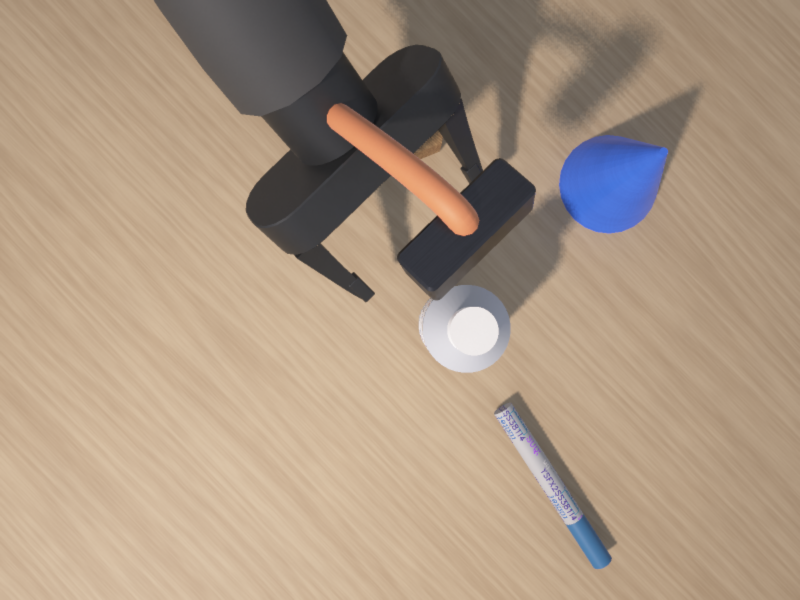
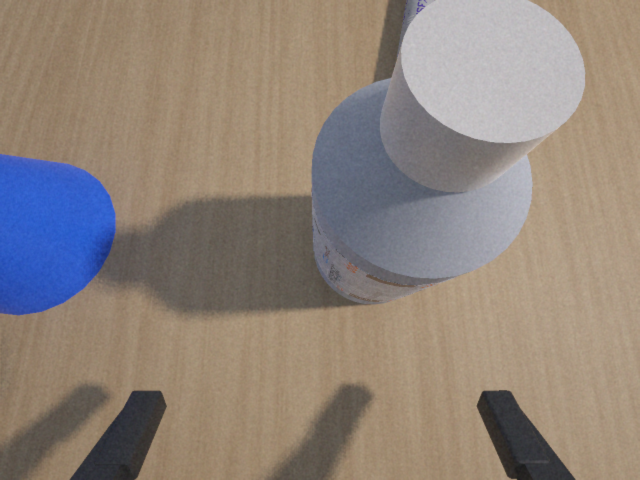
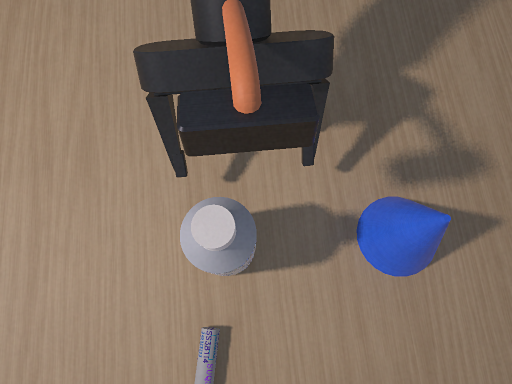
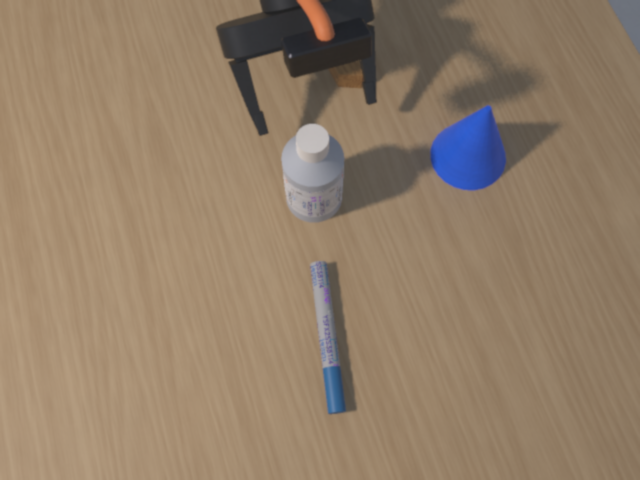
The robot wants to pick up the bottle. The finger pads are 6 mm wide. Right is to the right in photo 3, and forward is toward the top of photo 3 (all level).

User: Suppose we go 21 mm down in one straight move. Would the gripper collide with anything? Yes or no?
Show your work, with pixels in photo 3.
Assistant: Path of the gripper's tip: (245, 169) to (245, 176)
Height above the table: 42 mm to 21 mm
Nothing is in the way.
Answer: No
